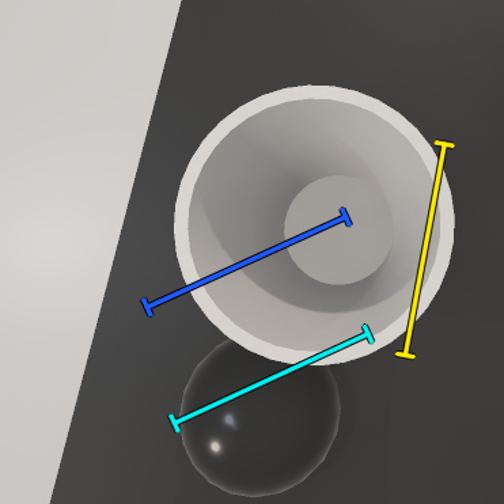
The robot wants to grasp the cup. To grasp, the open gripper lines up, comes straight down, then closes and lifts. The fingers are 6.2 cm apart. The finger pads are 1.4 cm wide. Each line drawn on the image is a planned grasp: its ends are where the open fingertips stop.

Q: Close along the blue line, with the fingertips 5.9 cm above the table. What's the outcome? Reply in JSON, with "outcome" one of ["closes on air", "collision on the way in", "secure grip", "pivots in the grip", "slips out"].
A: {"outcome": "secure grip"}
